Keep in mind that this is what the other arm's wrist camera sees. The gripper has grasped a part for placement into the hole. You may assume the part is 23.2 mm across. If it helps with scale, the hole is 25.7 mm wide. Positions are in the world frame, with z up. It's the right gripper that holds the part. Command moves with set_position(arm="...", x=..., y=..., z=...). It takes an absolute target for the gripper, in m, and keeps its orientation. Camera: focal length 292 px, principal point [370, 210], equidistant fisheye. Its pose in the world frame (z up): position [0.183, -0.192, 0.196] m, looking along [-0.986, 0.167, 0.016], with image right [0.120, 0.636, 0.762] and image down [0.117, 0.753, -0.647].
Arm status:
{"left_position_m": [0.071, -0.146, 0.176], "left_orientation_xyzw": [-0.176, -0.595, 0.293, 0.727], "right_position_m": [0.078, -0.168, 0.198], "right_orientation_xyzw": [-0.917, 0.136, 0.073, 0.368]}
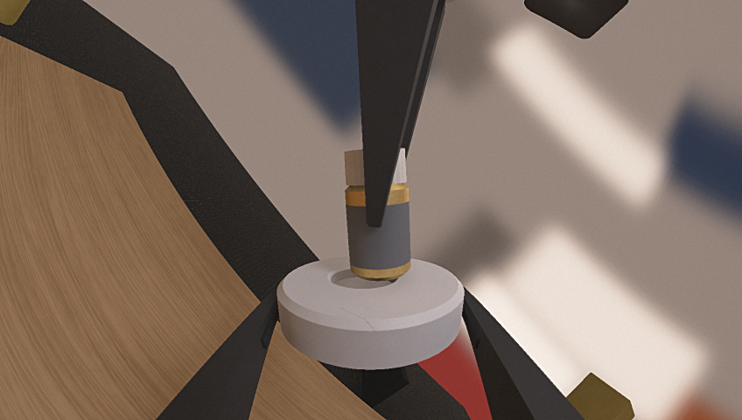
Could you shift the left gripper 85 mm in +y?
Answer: set_position(arm="left", x=0.071, y=-0.061, z=0.176)
